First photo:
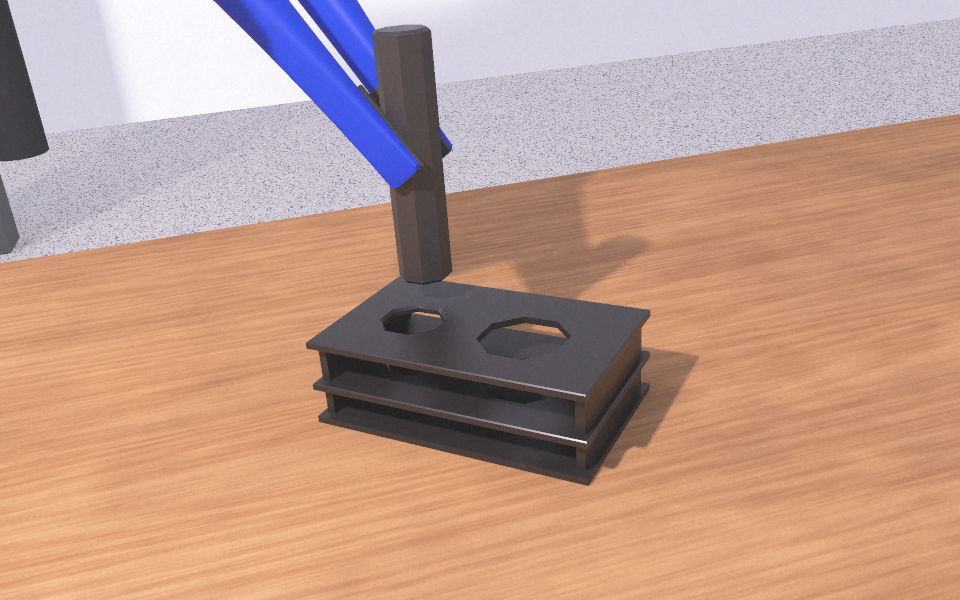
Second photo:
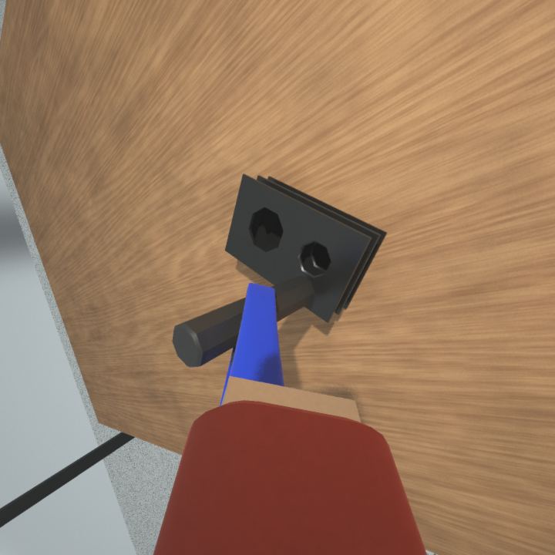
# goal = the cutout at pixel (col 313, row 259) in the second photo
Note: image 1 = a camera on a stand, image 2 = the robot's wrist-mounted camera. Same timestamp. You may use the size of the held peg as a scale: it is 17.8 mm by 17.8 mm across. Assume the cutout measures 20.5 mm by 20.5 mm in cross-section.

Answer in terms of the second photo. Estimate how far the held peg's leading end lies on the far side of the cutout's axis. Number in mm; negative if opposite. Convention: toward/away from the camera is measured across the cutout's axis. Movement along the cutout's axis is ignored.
11.1

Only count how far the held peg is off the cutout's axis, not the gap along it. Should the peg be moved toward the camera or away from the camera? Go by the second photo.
toward the camera
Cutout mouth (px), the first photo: (413, 319)
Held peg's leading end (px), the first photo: (426, 275)
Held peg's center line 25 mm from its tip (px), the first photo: (419, 209)
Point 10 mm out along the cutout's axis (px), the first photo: (410, 292)
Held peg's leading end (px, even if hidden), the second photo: (302, 289)
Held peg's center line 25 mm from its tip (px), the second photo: (278, 301)
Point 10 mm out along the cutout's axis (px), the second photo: (305, 262)
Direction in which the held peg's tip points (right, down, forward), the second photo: [0.60, -0.22, 0.77]
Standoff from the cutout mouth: 8.5 mm
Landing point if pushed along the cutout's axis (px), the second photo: (309, 286)
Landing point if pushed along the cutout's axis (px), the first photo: (428, 297)

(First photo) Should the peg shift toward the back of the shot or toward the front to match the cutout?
Toward the front

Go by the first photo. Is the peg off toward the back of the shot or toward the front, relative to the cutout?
Toward the back
